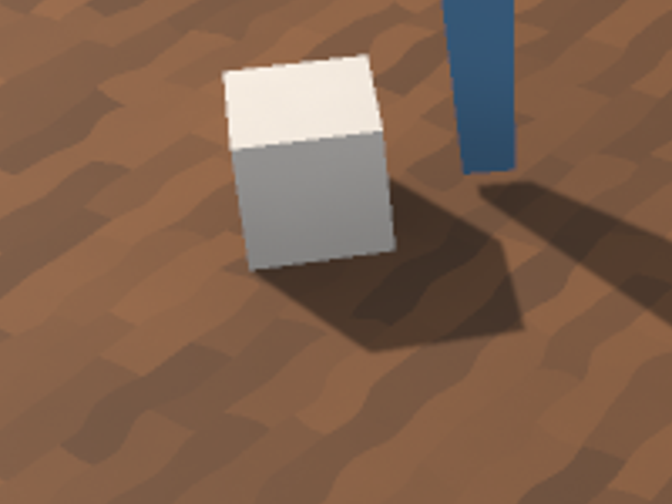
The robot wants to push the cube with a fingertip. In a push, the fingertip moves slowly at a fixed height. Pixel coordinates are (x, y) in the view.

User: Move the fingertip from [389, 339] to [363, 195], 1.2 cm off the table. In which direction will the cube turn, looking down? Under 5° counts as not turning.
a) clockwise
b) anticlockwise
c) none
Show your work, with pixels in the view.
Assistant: In the view, it goes mostly up.
The center of mass is at [309, 161]. Projected to the push's height, it's at [311, 178].
The push's line passes right of the center of mass.
Pushing up, right of the center of mass, turns it counterclockwise.
Answer: b
